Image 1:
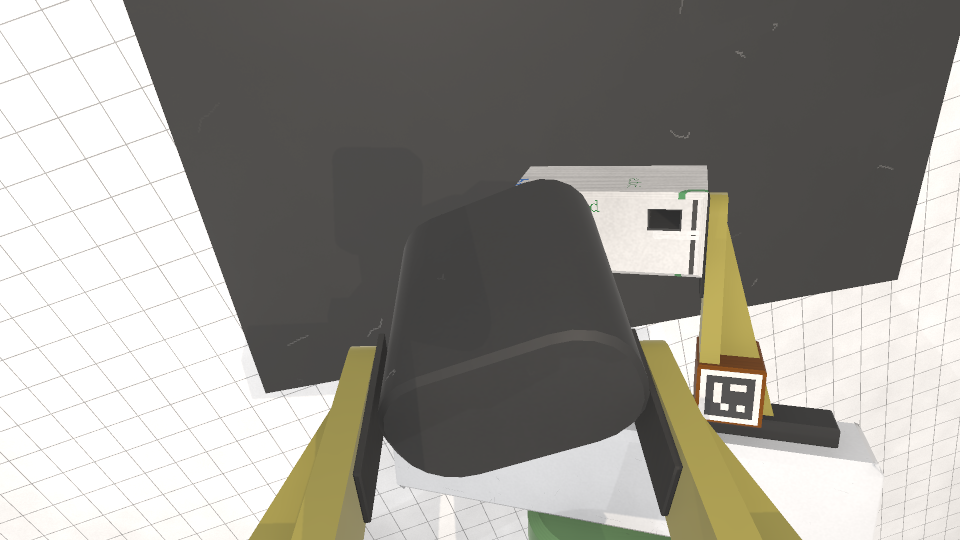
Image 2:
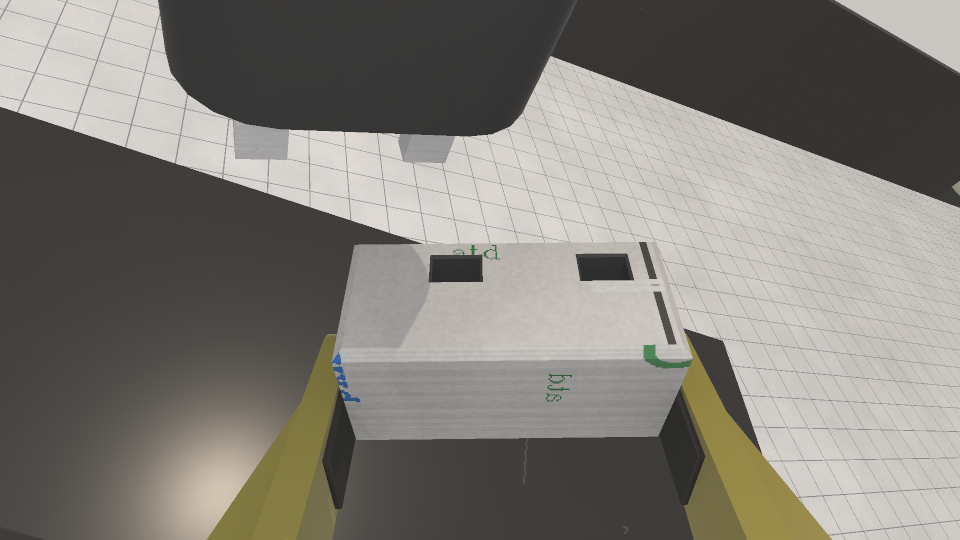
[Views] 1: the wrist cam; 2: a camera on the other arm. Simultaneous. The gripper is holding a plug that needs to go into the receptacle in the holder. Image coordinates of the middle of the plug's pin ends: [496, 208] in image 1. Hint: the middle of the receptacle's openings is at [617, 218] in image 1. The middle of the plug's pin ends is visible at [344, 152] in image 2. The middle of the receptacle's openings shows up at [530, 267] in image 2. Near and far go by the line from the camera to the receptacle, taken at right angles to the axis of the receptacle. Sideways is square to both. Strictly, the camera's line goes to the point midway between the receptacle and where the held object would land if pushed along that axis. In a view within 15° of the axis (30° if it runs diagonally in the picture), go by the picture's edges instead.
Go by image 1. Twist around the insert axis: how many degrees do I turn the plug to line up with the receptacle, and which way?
16°, clockwise

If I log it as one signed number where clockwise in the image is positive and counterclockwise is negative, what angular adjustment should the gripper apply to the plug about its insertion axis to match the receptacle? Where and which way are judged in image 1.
16°

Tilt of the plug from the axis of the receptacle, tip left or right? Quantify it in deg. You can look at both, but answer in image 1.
Left, 20°

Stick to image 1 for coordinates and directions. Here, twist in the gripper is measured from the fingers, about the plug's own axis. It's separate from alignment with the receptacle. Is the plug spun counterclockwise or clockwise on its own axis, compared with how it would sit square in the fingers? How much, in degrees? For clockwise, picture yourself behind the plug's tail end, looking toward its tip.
Counterclockwise, 22°

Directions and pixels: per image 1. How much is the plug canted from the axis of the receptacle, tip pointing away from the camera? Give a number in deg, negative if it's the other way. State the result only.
0

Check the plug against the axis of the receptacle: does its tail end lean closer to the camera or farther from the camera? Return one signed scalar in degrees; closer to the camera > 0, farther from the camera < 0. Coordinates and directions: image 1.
0

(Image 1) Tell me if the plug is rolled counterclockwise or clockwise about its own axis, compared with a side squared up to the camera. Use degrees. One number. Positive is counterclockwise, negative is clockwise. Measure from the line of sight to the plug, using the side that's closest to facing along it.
19

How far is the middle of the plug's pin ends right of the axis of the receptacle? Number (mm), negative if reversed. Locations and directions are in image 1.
-26.7

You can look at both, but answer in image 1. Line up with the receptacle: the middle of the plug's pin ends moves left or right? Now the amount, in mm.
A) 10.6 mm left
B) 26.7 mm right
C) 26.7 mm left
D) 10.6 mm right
B
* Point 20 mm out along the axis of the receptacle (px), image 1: [607, 253]
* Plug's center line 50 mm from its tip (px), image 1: [507, 360]
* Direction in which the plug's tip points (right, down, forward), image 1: [-0.02, -0.58, 0.81]
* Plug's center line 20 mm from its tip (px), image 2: [367, 29]
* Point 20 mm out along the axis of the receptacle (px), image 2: [539, 155]
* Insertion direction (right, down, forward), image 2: [0.00, 0.69, 0.72]
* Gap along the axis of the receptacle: 15.1 mm
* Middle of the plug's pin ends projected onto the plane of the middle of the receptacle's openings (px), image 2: [361, 232]
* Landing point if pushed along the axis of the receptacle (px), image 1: [513, 187]
